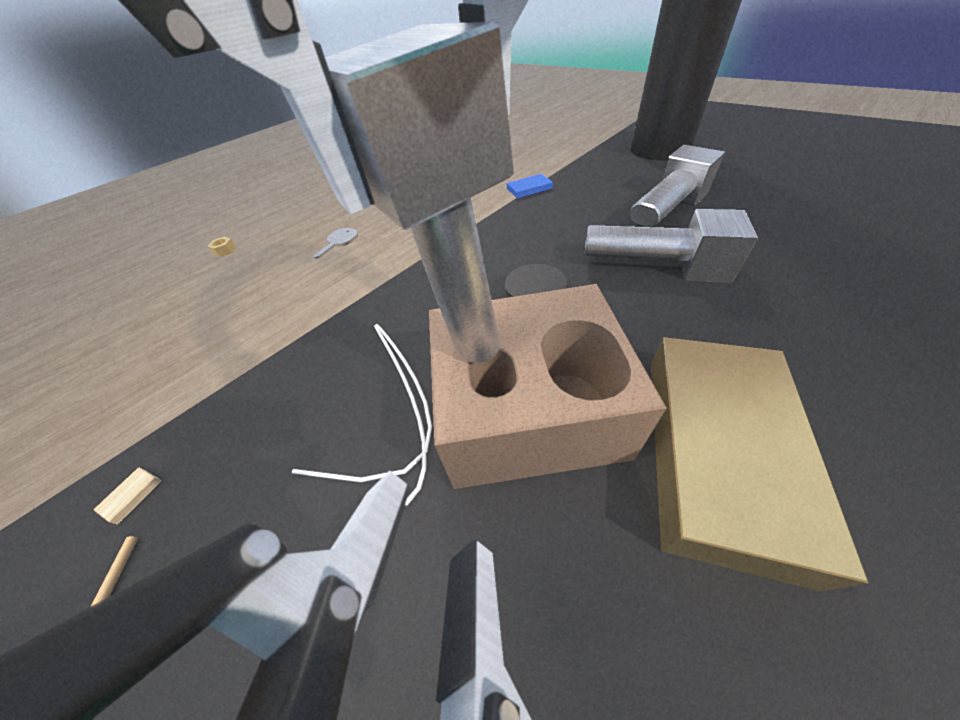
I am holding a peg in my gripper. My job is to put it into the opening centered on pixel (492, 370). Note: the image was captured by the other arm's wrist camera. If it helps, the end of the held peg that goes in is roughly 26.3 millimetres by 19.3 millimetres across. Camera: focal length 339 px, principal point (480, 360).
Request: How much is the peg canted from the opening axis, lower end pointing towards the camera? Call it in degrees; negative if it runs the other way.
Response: 0.0
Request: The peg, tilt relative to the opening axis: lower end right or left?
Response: Right
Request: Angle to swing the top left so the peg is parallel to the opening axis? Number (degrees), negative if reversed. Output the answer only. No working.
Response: -5.0
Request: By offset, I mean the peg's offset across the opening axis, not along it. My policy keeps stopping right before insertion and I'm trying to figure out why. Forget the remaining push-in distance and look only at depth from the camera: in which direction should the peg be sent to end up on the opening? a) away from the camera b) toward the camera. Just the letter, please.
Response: b
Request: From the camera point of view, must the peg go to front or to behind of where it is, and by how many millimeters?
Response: To front, 16 mm
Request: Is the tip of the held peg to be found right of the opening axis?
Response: No
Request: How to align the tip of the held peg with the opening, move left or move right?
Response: Right
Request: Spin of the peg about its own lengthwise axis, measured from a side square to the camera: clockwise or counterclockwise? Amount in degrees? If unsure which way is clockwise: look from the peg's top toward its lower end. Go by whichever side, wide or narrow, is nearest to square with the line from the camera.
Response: Counterclockwise, 21.8°
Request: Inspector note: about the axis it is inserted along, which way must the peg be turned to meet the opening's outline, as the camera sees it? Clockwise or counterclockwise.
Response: clockwise
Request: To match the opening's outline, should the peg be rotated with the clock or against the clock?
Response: with
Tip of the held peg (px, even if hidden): (476, 344)
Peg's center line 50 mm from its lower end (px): (450, 254)
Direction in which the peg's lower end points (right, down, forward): [0.18, 0.62, 0.76]
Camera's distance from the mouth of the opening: 15.4 cm
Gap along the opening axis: 2 mm
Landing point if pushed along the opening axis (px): (476, 347)
